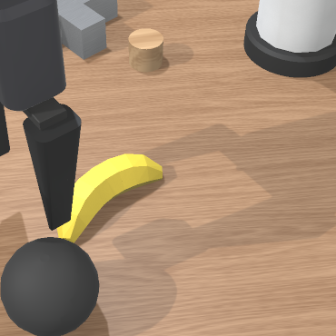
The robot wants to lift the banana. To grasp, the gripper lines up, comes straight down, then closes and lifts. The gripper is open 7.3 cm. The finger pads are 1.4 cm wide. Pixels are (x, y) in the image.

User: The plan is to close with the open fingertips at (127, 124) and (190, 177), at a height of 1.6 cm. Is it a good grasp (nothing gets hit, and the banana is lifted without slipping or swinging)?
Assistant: No
